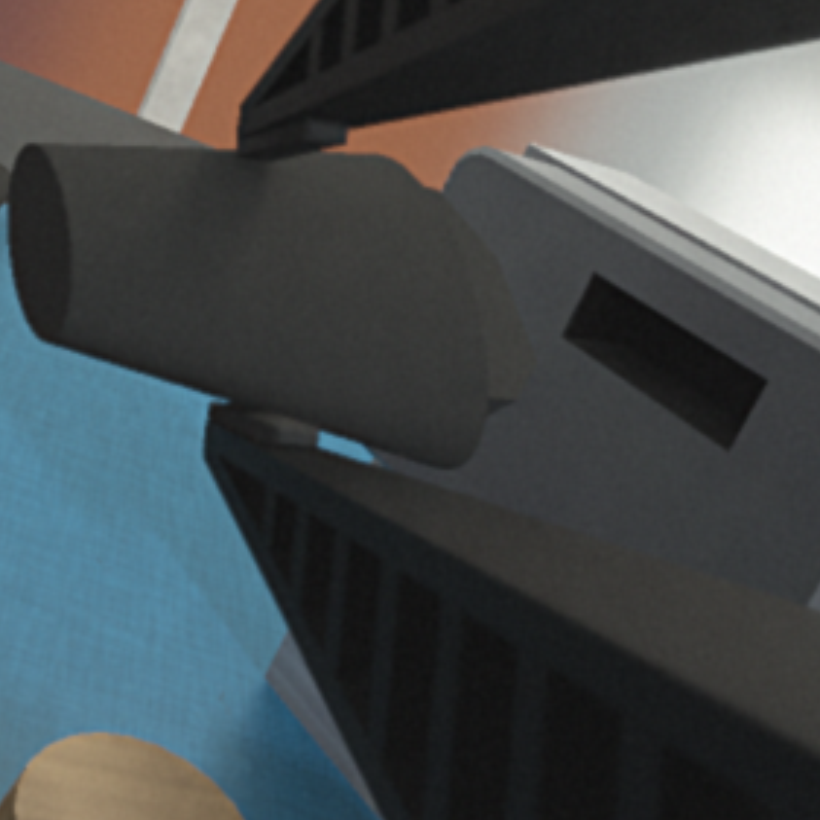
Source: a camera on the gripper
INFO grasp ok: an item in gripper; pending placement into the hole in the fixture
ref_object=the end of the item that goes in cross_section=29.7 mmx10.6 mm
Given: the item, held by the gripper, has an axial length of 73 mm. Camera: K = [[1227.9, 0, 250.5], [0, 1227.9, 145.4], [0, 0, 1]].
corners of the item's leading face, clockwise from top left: (468,277), (497,258), (537,362), (505,380)
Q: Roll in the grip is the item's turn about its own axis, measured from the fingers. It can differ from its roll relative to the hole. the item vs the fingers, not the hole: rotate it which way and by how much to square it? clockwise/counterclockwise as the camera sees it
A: clockwise, 31°
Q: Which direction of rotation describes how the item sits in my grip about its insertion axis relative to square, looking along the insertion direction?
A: Counterclockwise
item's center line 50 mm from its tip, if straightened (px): (231,283)
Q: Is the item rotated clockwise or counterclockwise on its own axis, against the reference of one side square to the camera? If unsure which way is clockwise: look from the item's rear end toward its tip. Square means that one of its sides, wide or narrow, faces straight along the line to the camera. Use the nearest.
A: counterclockwise
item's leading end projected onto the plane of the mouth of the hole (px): (614,333)
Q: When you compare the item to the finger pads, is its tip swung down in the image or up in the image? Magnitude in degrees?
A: down, 2°
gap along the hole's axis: 30 mm
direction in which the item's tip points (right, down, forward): [0.74, 0.20, 0.64]
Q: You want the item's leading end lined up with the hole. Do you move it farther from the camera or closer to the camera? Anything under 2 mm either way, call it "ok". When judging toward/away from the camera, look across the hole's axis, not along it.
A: closer
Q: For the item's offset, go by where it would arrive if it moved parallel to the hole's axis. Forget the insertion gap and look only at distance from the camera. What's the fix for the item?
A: Move it toward the camera.
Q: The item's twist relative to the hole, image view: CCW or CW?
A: CW
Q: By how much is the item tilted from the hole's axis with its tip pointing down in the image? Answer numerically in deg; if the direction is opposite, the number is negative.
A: 2
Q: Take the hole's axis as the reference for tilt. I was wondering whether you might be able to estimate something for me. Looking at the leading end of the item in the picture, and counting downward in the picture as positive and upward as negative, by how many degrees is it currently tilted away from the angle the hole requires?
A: +2°
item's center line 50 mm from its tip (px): (217,269)
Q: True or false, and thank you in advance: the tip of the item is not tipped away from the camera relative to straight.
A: True
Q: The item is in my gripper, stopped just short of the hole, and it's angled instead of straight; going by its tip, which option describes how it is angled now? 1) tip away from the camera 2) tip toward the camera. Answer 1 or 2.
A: 2
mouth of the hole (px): (657,356)
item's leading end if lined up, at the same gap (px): (546,344)
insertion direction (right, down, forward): [0.71, 0.17, 0.68]
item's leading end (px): (501,318)
